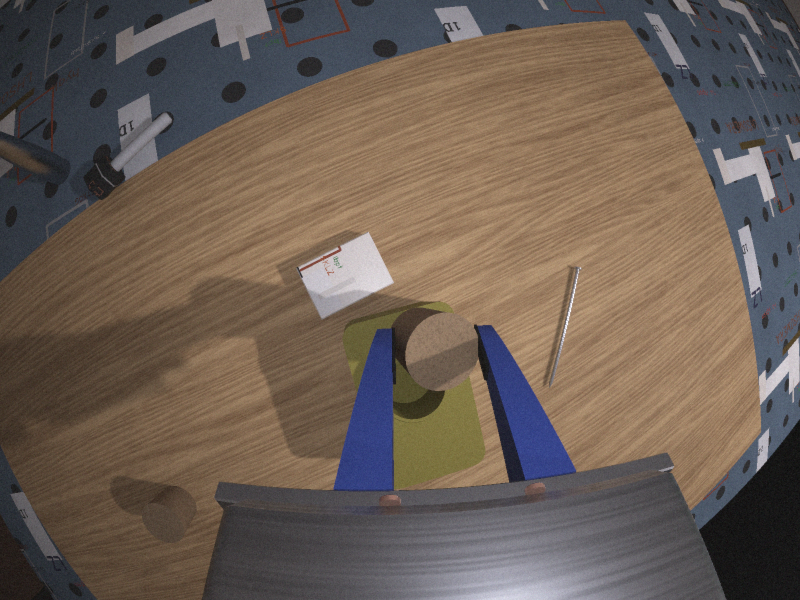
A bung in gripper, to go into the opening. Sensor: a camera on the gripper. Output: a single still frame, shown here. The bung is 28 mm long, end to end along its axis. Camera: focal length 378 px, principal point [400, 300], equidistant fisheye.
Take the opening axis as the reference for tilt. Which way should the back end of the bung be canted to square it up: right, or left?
It should be canted left.
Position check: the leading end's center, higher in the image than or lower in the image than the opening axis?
higher
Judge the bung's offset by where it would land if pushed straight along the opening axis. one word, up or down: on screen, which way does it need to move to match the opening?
down
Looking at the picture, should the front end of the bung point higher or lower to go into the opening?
lower
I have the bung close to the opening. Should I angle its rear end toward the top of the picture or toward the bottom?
Top
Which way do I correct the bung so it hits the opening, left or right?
left
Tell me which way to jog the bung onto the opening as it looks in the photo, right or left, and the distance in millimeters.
Left, 1.2 millimeters
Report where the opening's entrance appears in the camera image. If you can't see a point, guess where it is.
[414, 388]
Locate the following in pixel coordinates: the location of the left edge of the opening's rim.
[381, 389]
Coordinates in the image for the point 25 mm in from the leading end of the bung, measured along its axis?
[441, 351]
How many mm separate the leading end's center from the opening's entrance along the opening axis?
2.7 mm
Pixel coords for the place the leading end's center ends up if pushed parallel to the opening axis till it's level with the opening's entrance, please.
[416, 337]
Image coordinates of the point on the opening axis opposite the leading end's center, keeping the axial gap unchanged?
[415, 390]
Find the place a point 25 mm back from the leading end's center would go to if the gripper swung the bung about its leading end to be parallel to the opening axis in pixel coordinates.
[430, 344]
